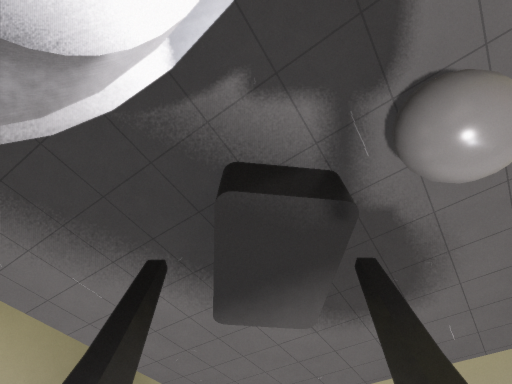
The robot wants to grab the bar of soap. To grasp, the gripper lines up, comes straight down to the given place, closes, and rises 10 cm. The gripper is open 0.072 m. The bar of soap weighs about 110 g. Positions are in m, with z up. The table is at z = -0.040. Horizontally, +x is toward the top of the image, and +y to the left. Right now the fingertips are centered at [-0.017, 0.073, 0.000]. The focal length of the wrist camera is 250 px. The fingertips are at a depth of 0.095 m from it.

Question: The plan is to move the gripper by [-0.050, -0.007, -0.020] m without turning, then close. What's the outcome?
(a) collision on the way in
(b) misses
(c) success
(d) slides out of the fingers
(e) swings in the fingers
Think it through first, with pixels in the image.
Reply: Open fingertips: [207, 299] and [338, 298]
Their height above the table: 0.020 m
Way in: clear.
The fingers overlap it by 0.006 m from their tips.
Width at the pads: 0.058 m
Once gripped, the pads press on it about 5° from head-on.
Weight: about 110 g
Center of mass: [273, 254], 0.027 m horizontally from the middle of where it's gripped
The pads can hold that.
Answer: c

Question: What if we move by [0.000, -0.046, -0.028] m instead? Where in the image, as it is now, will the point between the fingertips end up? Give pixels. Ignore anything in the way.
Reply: [357, 217]

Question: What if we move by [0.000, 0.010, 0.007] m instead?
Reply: [233, 278]

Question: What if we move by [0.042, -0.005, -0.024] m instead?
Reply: [273, 133]
